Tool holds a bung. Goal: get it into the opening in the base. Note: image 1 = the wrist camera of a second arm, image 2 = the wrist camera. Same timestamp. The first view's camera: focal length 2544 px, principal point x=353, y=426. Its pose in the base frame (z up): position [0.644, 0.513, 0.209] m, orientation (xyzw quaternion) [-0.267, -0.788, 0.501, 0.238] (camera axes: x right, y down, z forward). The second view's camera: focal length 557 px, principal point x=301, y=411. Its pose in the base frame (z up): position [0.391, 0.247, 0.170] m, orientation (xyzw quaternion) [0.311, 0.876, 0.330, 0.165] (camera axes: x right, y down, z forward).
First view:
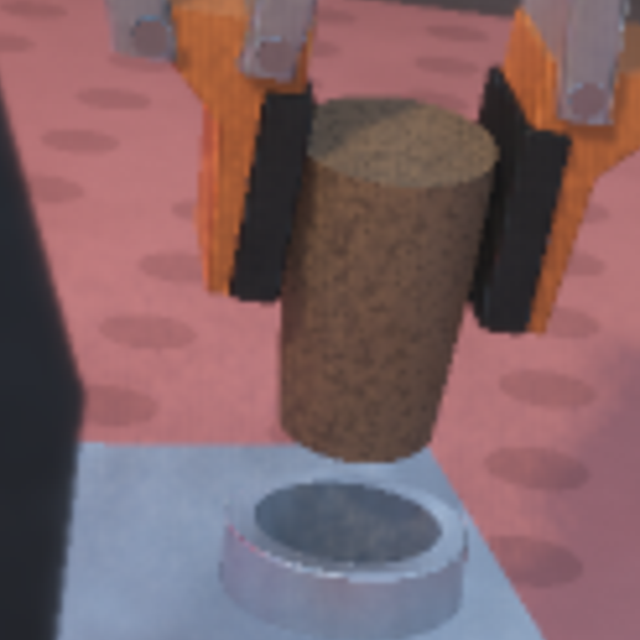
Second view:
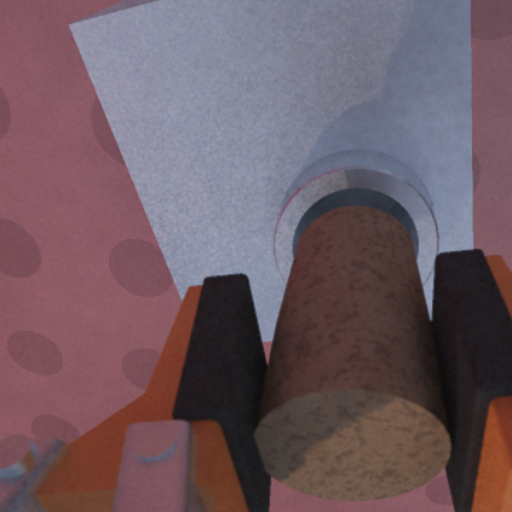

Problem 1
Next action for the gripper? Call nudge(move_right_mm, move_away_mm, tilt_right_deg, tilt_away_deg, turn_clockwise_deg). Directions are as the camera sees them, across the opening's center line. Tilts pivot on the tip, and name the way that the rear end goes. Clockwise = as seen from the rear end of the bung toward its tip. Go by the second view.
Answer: nudge(0.1, 4.9, 0, -9, 0)
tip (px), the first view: x=355, y=421
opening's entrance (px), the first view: x=347, y=521
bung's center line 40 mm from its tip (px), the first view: x=393, y=155
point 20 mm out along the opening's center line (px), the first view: x=363, y=385
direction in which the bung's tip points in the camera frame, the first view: [-0.12, 0.84, 0.52]
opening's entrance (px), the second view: x=354, y=251
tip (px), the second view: x=354, y=259
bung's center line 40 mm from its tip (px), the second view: x=350, y=439
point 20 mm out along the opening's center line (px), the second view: x=353, y=304
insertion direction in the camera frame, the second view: [0.08, -0.68, 0.73]
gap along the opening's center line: 0.0128 m
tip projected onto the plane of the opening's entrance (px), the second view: x=355, y=228
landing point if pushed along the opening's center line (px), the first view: x=345, y=506
